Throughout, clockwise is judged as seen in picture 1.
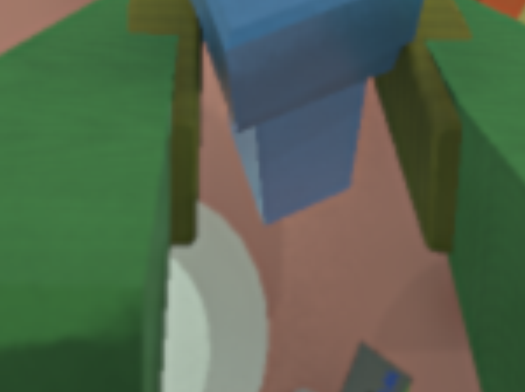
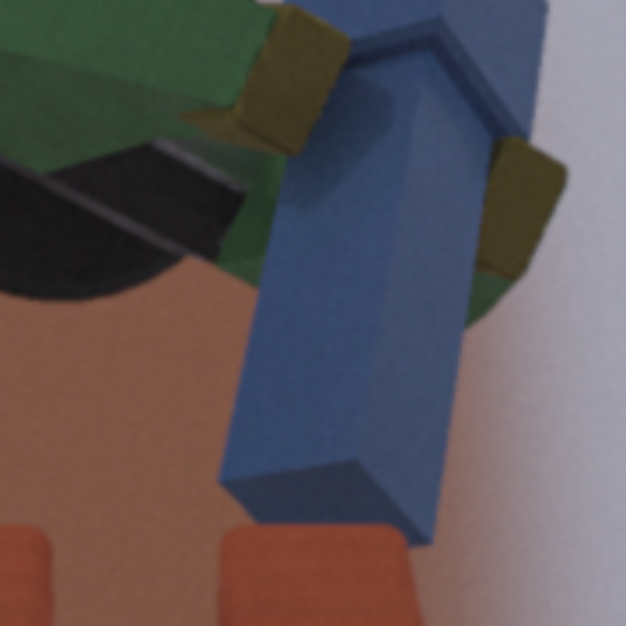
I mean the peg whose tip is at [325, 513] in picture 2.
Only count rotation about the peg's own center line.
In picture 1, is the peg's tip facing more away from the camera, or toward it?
away
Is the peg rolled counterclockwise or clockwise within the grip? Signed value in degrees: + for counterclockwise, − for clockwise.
21
